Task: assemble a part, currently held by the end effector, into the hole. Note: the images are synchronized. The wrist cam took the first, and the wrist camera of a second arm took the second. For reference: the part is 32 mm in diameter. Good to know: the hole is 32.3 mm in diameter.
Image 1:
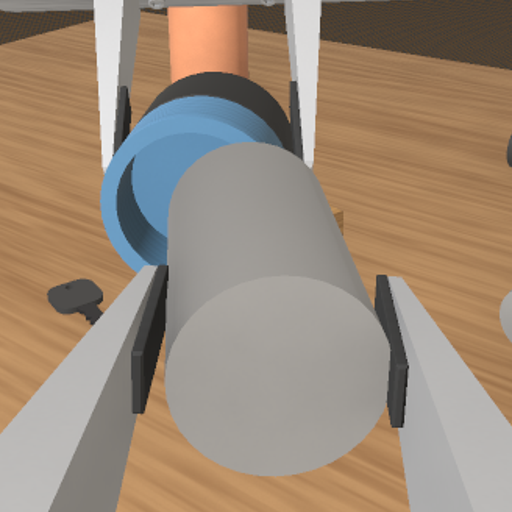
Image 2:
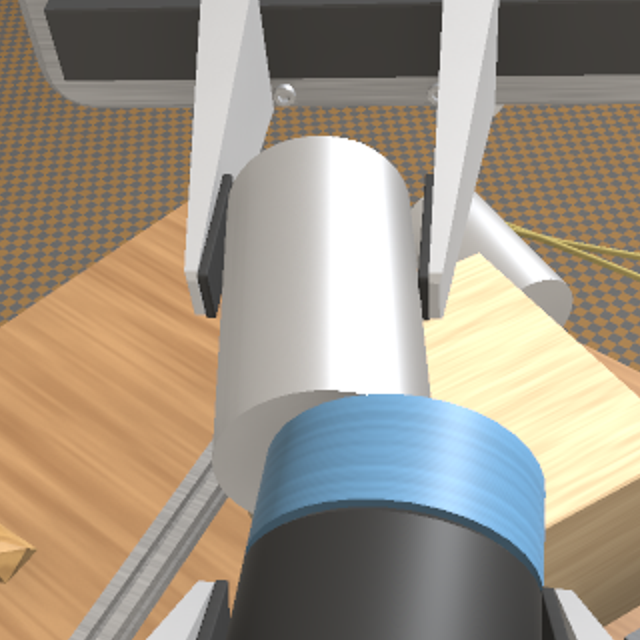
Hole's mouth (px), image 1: [193, 207]
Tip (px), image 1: [247, 217]
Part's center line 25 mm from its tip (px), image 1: [259, 275]
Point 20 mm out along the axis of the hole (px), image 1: [177, 249]
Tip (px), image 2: [324, 464]
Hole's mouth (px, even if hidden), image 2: [403, 484]
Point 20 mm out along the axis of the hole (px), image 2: [416, 376]
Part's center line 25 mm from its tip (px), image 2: [322, 338]
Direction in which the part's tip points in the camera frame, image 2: [0.03, 0.75, -0.66]
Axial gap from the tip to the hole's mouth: 2.7 mm
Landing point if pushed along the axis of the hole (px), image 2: [322, 480]
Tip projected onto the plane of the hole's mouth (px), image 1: [249, 212]
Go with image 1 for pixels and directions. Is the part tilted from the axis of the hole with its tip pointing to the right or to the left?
Left
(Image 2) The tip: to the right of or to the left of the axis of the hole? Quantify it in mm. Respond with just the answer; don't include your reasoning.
11.3 mm left
